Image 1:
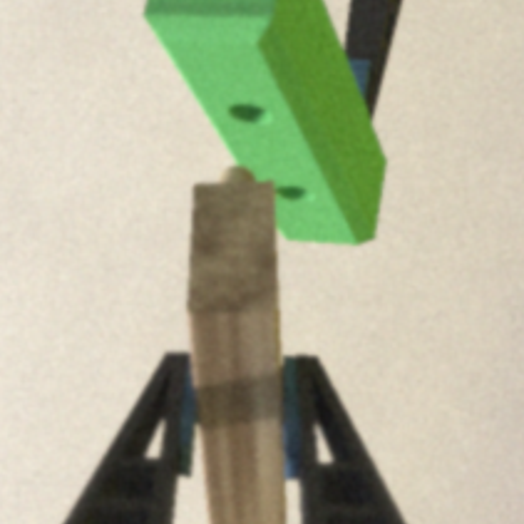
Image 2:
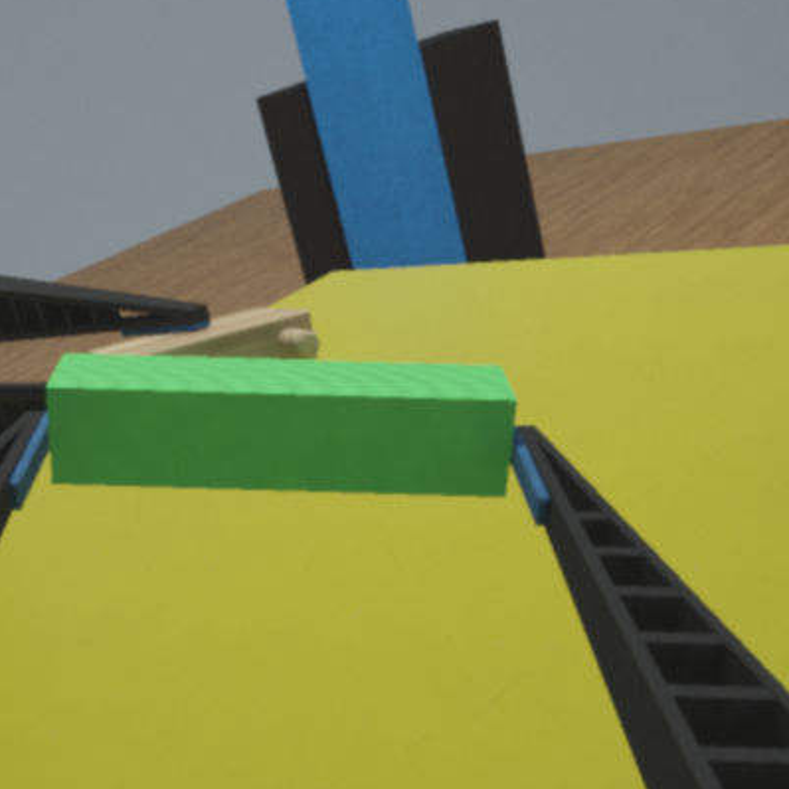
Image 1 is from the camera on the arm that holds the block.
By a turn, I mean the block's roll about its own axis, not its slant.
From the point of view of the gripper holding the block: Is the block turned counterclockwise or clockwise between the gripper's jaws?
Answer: counterclockwise
